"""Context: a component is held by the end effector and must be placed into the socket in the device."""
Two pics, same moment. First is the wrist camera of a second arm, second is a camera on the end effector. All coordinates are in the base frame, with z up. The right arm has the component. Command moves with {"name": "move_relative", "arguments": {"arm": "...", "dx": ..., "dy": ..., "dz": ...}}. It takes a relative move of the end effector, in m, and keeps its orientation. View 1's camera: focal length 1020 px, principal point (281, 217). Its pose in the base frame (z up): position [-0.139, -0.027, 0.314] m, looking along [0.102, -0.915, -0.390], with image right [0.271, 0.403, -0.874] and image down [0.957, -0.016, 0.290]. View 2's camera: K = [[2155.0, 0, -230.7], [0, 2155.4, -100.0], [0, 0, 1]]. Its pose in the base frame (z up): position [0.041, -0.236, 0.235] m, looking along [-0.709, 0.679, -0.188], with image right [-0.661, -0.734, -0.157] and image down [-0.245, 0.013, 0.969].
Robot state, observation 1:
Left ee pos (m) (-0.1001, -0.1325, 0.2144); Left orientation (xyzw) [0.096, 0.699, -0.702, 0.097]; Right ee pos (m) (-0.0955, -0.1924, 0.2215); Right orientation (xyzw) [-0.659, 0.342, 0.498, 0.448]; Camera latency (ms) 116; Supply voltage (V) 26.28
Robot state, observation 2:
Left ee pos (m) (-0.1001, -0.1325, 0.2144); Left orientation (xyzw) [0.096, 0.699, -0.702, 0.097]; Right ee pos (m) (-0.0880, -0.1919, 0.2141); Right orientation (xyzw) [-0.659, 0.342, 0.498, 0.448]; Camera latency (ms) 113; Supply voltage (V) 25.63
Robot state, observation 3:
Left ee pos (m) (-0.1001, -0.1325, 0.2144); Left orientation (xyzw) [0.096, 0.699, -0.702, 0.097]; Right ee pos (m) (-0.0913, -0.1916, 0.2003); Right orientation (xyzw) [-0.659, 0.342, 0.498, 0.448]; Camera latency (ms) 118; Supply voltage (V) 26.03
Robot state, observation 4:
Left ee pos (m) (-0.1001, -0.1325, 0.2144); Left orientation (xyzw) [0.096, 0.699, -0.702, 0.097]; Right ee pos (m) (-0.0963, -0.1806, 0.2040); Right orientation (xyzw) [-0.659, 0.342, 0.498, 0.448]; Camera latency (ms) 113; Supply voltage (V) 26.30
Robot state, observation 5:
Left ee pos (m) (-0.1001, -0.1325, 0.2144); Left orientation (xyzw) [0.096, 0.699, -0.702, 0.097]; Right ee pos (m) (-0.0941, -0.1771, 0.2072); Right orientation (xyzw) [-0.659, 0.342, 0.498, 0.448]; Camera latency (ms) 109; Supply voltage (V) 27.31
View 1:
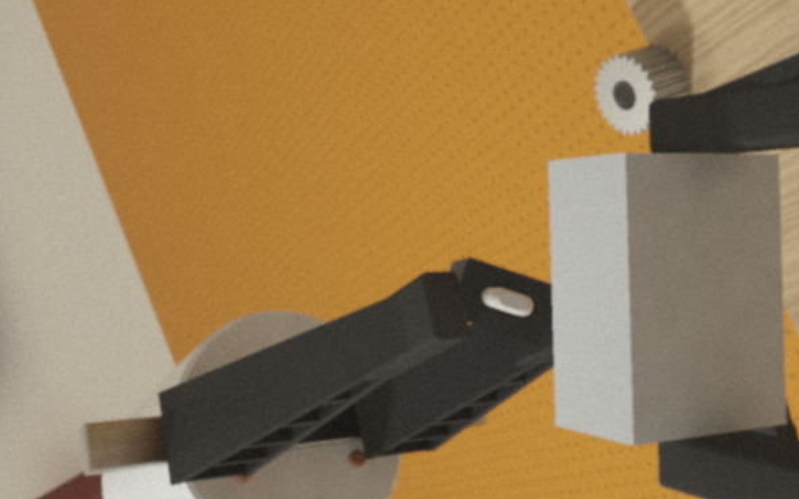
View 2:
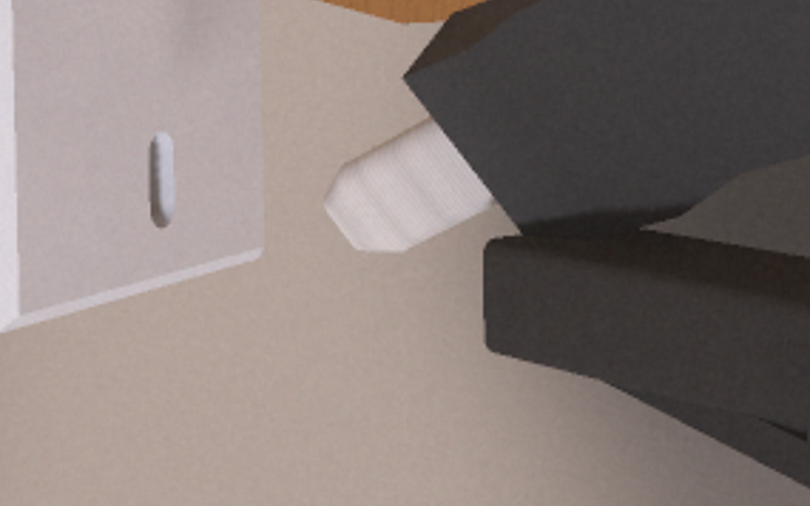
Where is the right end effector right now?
(-0.0941, -0.1771, 0.2072)
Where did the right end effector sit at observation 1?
(-0.0955, -0.1924, 0.2215)
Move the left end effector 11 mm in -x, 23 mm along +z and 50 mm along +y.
{"name": "move_relative", "arguments": {"arm": "left", "dx": -0.0110, "dy": 0.0500, "dz": 0.0230}}
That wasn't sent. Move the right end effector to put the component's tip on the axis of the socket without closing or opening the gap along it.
{"name": "move_relative", "arguments": {"arm": "right", "dx": -0.0041, "dy": 0.0000, "dz": -0.0022}}
